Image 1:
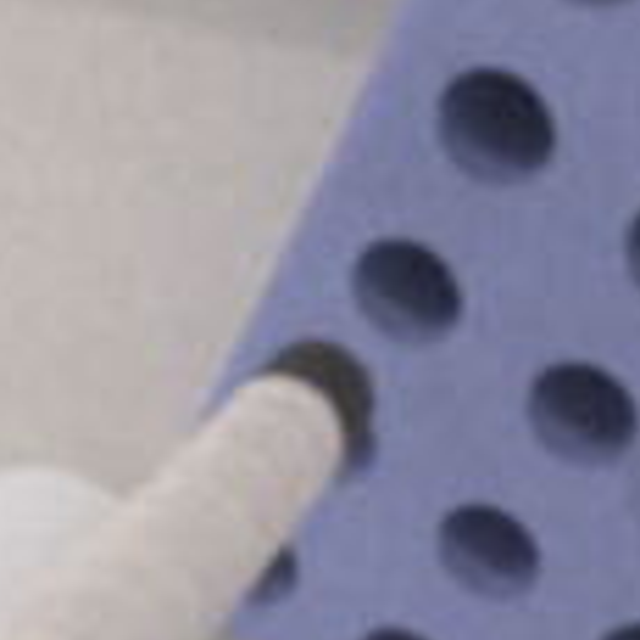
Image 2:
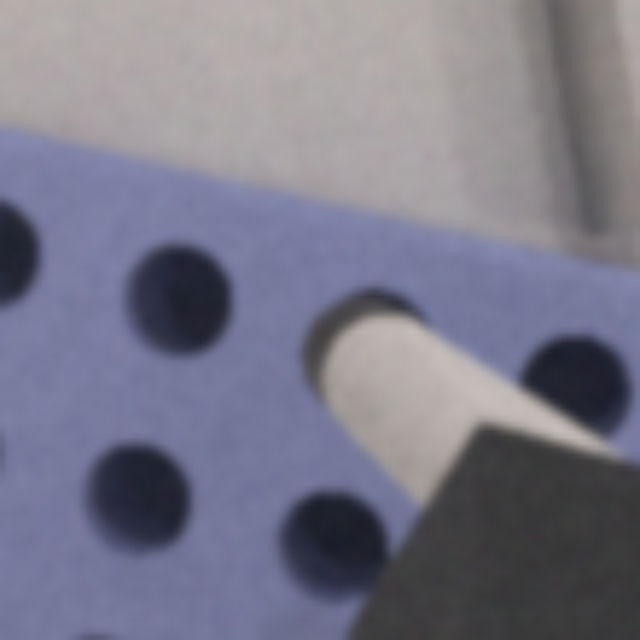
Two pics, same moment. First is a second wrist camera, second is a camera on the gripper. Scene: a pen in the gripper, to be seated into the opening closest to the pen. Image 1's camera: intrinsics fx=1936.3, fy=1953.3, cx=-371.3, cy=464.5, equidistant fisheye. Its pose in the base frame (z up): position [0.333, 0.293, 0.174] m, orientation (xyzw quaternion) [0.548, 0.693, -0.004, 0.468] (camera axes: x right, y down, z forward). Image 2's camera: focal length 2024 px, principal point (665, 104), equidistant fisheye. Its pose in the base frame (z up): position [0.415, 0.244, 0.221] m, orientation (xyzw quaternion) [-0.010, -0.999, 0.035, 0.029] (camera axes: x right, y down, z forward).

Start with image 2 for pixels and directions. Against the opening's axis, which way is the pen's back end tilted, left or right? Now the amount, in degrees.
right, 16 degrees

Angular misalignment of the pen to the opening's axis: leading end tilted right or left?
left

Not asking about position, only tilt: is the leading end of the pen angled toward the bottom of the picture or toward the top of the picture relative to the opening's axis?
up
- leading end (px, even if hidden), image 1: (319, 393)
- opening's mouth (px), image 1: (406, 293)
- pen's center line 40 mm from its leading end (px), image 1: (171, 566)
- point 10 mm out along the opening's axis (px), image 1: (364, 343)
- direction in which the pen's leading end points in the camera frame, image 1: [0.56, -0.32, 0.77]
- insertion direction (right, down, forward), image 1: [0.65, -0.51, 0.56]
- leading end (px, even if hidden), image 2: (356, 354)
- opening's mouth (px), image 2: (375, 347)
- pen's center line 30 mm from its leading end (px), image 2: (432, 417)
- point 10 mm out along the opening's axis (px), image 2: (365, 352)
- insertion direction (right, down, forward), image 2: [-0.06, 0.07, 1.00]
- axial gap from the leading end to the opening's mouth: 19.4 mm
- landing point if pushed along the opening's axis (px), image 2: (375, 344)
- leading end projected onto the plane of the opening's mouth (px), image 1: (403, 291)
